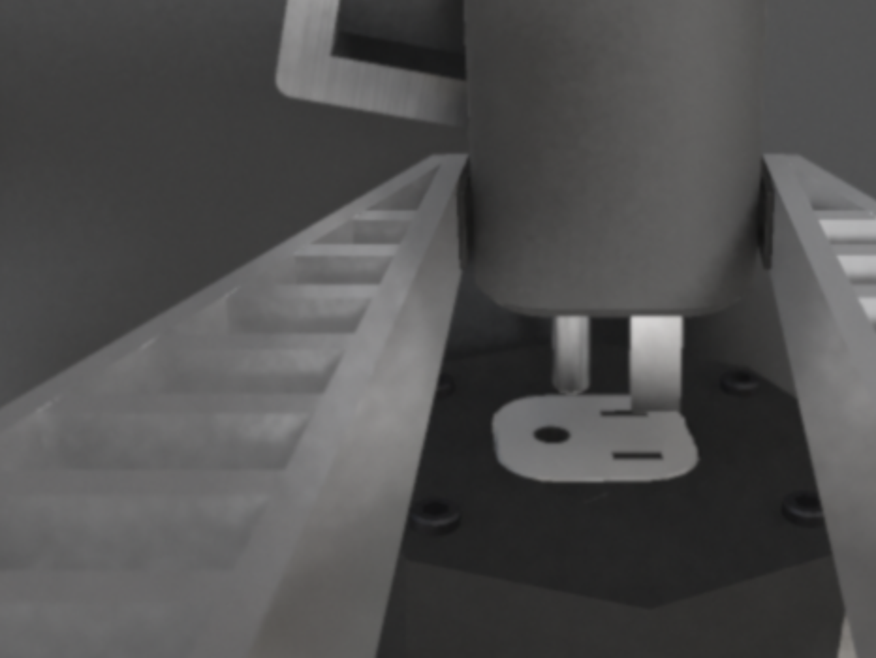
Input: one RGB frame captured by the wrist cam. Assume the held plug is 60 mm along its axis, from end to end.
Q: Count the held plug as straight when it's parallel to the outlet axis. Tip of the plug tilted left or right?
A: Right
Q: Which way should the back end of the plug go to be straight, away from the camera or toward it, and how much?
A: Away from the camera, 3.9 degrees.
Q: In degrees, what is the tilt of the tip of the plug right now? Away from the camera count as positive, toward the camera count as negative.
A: +3.9°
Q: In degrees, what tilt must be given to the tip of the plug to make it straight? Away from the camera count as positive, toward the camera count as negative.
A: -3.9°
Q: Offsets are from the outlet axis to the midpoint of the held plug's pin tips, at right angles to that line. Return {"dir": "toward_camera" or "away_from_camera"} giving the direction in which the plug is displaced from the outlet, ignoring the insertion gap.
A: {"dir": "toward_camera"}
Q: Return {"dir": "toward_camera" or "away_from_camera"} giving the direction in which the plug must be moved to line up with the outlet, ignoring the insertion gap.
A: {"dir": "away_from_camera"}
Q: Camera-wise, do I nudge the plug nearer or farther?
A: farther
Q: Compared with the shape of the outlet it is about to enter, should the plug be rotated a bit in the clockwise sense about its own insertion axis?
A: No
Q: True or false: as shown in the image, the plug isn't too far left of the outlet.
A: True
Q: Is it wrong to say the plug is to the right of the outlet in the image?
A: No
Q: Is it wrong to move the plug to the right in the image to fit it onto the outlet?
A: Yes
